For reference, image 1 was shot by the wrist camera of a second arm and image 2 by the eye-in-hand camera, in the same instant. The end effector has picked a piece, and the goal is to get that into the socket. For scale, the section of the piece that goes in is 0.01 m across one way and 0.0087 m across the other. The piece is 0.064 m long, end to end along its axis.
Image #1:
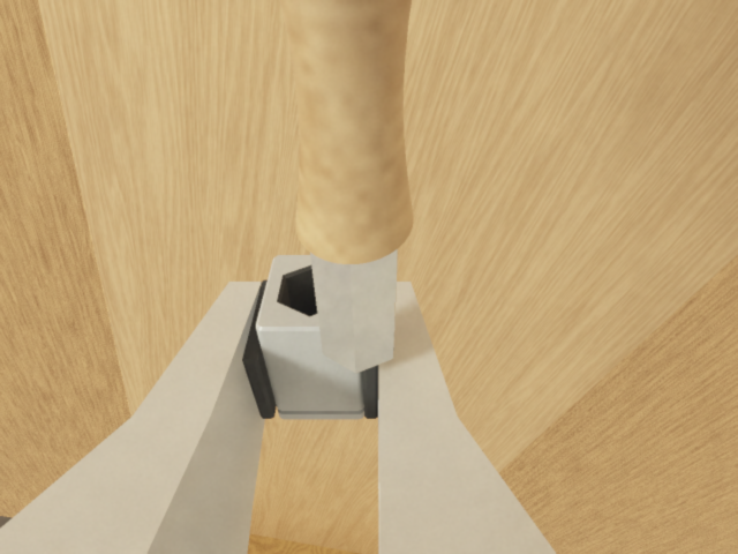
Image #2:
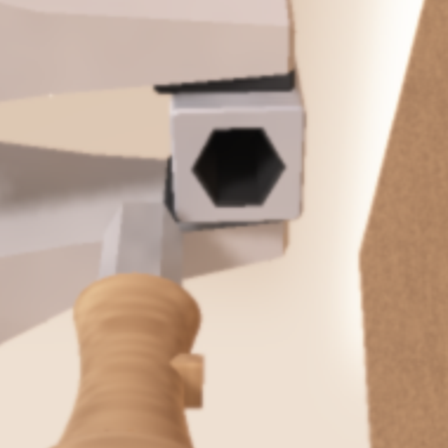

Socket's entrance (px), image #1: [313, 288]
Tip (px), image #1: [359, 342]
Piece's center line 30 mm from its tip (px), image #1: [351, 110]
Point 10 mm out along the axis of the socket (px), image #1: [307, 234]
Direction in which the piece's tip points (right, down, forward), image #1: [0.00, 0.74, 0.67]
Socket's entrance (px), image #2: [238, 168]
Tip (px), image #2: [144, 232]
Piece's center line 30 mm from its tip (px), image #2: [132, 376]
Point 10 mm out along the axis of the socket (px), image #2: [241, 208]
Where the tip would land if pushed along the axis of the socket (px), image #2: [144, 224]
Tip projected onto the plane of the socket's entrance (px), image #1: [360, 352]
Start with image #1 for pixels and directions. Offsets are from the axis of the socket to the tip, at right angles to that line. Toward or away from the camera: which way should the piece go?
Away from the camera
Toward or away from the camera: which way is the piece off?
Toward the camera
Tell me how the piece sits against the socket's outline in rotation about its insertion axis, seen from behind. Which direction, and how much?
Clockwise, 4.1 degrees
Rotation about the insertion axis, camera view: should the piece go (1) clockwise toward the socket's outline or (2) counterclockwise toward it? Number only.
2
